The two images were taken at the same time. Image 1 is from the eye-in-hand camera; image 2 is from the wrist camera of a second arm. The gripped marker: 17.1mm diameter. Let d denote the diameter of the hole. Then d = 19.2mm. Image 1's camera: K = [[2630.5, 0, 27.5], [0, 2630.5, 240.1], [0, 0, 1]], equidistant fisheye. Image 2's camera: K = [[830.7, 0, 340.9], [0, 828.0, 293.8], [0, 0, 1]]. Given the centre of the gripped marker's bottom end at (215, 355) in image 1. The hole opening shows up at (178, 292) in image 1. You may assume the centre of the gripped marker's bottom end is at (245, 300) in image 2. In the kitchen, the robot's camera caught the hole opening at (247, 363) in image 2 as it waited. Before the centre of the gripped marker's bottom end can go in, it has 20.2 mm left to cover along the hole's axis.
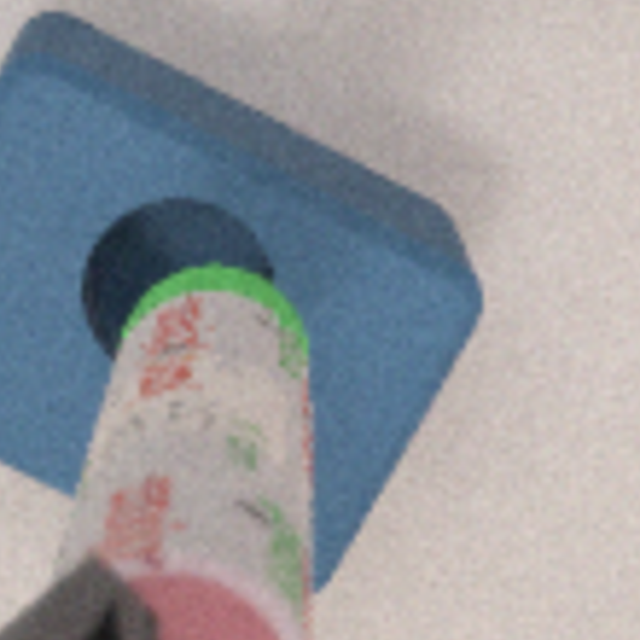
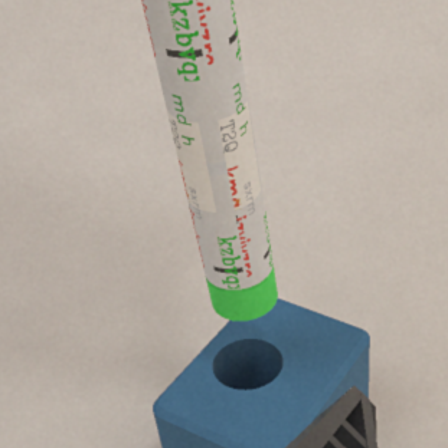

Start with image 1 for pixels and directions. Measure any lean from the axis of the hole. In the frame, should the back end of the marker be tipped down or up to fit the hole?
down

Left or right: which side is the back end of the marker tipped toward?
Left

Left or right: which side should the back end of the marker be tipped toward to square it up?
Right

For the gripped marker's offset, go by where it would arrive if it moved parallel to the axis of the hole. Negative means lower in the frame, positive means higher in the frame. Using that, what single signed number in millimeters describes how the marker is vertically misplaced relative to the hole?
-0.6 mm

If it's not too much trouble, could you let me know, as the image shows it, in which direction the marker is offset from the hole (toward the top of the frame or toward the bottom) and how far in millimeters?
Toward the bottom of the frame, 0.6 mm

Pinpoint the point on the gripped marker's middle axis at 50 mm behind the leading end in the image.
(193, 511)

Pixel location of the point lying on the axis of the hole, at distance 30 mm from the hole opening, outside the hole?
(177, 378)

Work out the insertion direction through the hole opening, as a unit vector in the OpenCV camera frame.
[0.06, -0.23, 0.97]

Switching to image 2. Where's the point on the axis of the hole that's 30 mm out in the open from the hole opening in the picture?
(237, 280)

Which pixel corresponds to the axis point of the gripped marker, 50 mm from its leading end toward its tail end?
(213, 135)

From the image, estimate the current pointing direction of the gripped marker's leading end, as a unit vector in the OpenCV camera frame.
[0.06, 0.72, 0.70]

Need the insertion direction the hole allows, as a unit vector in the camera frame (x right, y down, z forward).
[0.01, 0.74, 0.67]

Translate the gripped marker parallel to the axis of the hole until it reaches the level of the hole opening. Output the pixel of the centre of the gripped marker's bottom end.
(251, 354)

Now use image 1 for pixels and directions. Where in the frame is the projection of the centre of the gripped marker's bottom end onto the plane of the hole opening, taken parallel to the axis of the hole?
(213, 299)
